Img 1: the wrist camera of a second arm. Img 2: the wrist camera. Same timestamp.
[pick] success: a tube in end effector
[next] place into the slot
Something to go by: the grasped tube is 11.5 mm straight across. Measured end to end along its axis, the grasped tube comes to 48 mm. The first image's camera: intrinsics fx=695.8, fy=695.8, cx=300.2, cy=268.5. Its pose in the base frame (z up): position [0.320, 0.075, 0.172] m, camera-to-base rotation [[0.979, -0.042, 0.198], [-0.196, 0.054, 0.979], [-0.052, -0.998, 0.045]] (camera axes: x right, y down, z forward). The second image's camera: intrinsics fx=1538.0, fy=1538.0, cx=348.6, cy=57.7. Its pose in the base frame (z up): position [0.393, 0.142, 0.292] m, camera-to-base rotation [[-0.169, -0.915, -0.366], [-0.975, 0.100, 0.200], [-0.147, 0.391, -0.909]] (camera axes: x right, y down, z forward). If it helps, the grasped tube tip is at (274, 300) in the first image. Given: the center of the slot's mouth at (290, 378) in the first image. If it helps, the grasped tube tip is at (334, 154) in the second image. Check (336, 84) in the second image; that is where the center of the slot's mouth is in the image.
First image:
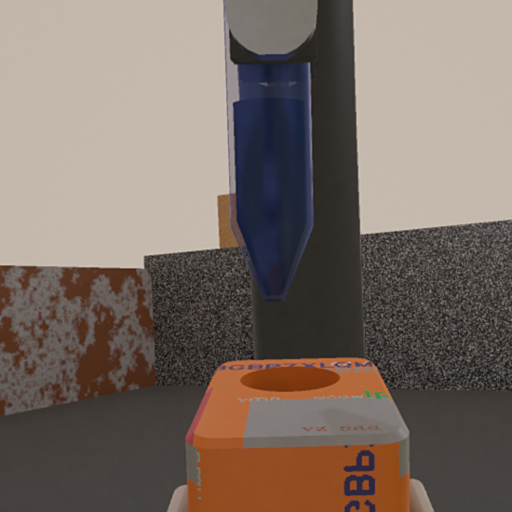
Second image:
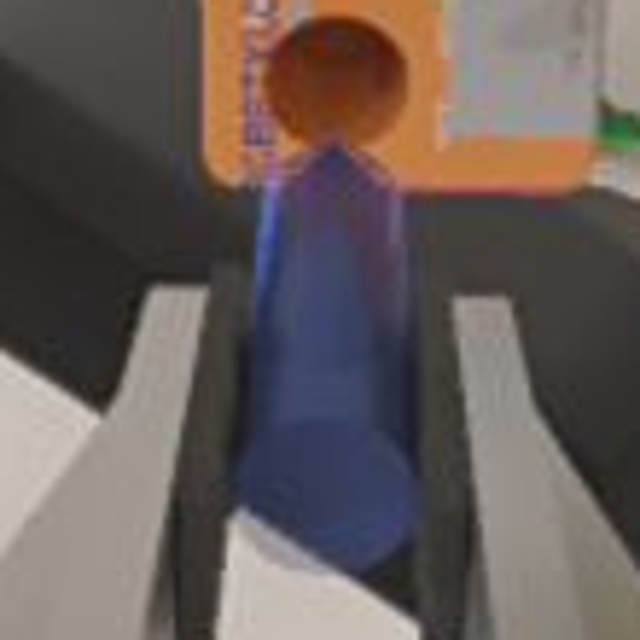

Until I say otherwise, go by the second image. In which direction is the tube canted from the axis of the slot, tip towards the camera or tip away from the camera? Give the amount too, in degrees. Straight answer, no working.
0°
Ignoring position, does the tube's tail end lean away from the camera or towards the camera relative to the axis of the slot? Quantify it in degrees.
0°
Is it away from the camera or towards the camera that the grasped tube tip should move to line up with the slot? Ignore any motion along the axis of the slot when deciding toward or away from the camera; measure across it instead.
Towards
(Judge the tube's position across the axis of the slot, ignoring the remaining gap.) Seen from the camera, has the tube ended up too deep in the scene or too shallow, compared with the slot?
Too deep
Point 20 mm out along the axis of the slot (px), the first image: (286, 236)
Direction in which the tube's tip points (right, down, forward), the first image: [0.02, 1.00, 0.10]
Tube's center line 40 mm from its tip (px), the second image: (325, 421)
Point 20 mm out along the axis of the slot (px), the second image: (333, 178)
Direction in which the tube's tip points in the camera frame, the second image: [0.00, -0.37, 0.93]
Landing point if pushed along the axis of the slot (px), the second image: (335, 103)
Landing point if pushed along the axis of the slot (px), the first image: (276, 378)
